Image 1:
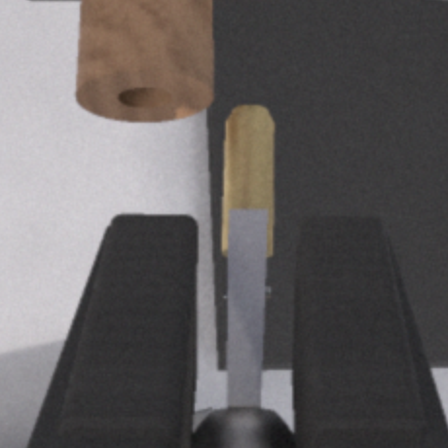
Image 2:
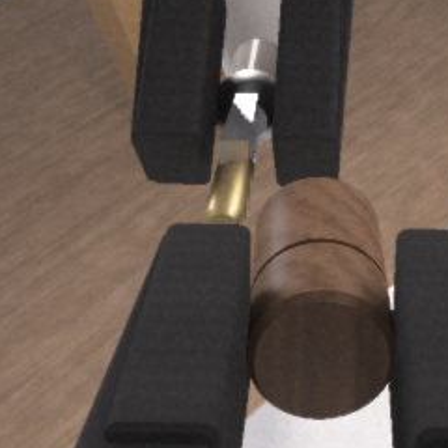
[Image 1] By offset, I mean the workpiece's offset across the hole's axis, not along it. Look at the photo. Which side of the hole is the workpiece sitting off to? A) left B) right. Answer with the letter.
B
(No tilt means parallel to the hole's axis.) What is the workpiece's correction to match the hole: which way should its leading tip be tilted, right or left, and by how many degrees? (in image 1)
Left, 3 degrees
